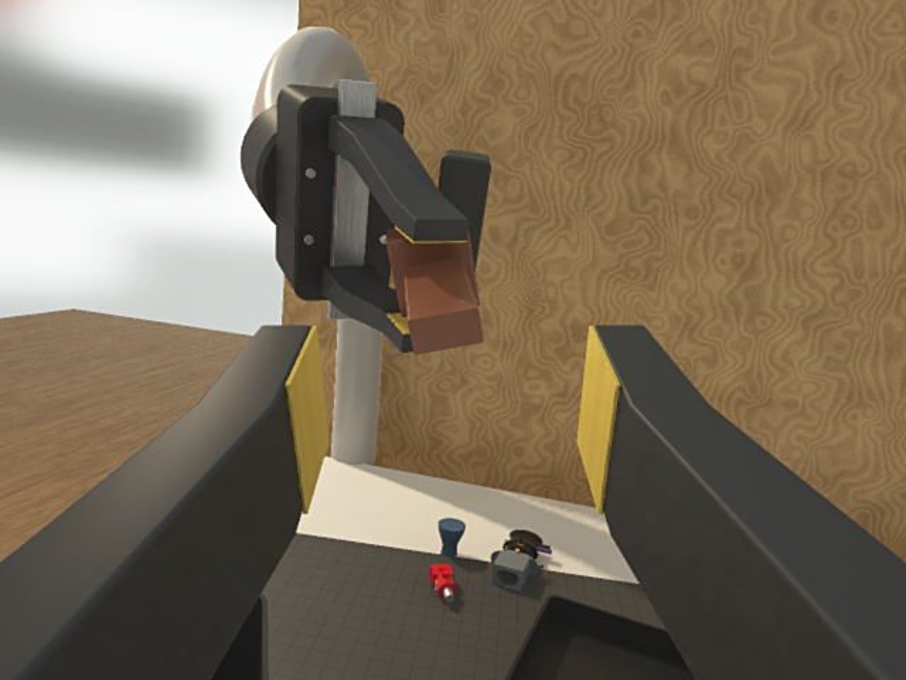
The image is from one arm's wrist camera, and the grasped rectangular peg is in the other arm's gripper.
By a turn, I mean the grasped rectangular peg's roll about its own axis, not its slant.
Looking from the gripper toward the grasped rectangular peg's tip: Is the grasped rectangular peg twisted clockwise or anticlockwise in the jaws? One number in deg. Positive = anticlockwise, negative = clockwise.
-16

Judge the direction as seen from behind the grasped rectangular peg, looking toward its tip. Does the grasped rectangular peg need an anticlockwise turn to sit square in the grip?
Yes

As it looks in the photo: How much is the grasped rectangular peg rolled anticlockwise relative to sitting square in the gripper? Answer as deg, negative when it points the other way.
16
